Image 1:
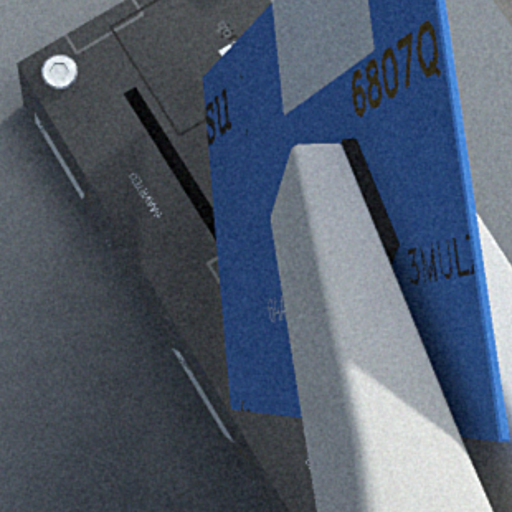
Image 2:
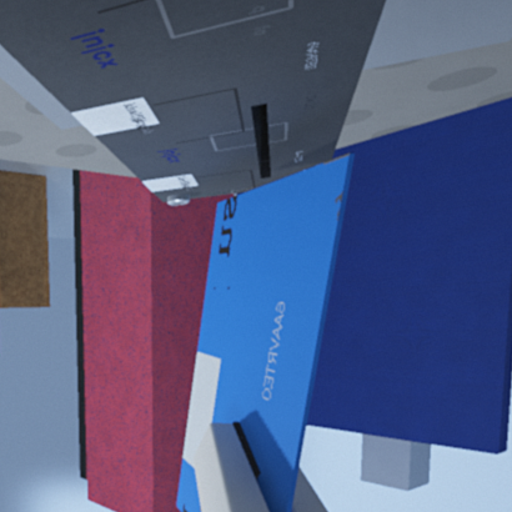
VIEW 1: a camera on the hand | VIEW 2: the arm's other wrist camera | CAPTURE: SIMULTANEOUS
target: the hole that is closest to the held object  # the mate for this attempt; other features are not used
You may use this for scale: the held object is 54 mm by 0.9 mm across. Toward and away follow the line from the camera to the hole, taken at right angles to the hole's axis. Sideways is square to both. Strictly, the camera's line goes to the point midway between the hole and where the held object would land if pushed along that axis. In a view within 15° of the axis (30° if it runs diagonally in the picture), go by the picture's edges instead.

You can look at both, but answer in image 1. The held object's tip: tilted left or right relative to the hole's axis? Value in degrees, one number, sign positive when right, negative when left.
-6
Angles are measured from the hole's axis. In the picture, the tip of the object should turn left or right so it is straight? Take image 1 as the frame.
right
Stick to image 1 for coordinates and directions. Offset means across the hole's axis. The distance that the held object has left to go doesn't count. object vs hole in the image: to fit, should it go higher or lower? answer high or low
high
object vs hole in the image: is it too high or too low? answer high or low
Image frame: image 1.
low
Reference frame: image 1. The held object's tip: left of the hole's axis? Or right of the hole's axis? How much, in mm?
Left, 0.8 mm
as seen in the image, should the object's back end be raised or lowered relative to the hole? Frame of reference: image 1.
it should be lowered.
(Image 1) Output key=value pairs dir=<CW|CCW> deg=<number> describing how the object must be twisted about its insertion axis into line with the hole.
dir=CCW deg=29
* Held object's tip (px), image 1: (218, 237)
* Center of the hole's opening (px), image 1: (216, 227)
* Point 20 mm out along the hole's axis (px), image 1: (235, 220)
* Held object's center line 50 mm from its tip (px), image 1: (322, 188)
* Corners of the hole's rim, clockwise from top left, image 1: (123, 93), (135, 86), (316, 371), (302, 379)
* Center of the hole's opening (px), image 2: (263, 149)
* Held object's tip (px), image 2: (270, 183)
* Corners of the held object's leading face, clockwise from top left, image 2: (219, 201), (344, 154), (349, 154), (223, 201)
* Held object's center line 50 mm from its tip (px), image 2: (236, 407)
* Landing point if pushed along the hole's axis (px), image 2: (271, 146)
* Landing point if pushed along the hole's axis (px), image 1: (211, 239)
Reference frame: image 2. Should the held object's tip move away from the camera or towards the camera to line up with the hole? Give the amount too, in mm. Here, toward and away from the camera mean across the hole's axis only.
Away, 1.3 mm
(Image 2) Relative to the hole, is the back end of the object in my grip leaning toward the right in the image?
No
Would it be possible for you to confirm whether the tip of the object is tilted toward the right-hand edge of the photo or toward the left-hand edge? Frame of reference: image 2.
It is tilted toward the right-hand edge.
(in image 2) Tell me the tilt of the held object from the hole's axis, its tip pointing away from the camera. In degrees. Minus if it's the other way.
-1
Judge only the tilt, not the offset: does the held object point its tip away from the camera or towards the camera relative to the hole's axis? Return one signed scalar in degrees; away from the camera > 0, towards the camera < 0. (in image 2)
-1
